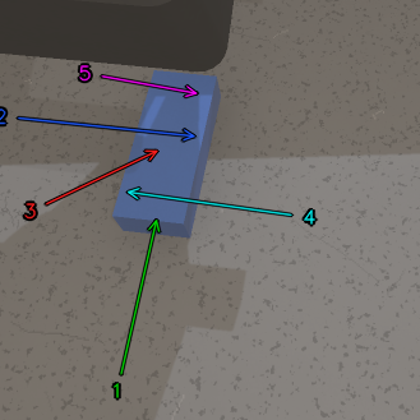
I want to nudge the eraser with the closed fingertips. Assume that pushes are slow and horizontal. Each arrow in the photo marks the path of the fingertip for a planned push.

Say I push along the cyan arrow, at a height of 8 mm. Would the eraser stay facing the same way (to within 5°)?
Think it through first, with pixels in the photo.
The push goes from (291, 215) to (128, 192).
In the photo, it goes mostly left.
The center of mass is at (171, 150).
The push's line passes below the center of mass.
Pushing left, below the center of mass, turns it clockwise.
Answer: No
